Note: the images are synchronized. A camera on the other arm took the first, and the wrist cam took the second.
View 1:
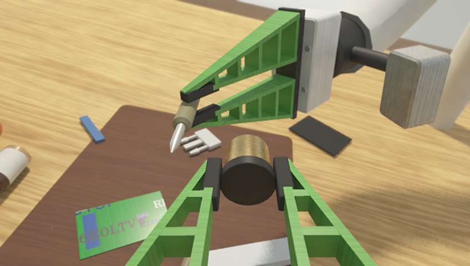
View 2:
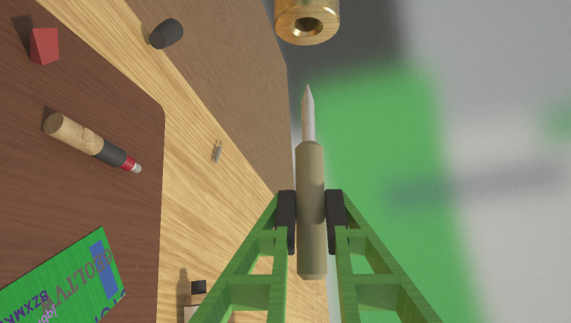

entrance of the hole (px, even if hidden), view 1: (247, 152)
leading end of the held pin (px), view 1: (171, 152)
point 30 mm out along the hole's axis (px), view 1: (246, 121)
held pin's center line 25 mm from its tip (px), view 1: (181, 127)
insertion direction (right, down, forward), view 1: [-0.03, 0.52, -0.85]
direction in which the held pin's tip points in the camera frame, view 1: [-0.03, 0.52, -0.85]
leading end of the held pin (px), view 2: (307, 84)
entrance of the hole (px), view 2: (306, 27)
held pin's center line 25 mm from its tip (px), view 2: (308, 143)
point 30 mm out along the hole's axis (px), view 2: (309, 119)
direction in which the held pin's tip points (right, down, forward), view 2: [-0.01, -0.96, 0.26]
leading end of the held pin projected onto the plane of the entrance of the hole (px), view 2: (307, 83)
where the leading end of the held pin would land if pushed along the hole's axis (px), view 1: (171, 153)
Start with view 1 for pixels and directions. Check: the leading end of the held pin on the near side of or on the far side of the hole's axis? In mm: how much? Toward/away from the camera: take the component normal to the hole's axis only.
far side, 8.4 mm
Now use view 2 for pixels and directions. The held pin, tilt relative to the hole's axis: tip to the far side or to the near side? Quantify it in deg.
far side, 0.5°
